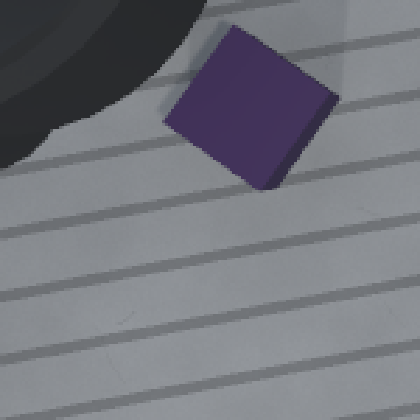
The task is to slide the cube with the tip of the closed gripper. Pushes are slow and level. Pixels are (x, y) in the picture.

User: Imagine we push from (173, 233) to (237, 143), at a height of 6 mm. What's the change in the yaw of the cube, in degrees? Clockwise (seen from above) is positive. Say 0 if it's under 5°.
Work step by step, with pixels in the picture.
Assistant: In the picture, it goes mostly up.
The center of mass is at (255, 109). Projected to the push's height, it's at (261, 110).
The push's line passes through the center of mass.
Pushing up, through the center of mass, slides it with almost no turn.
Answer: 0
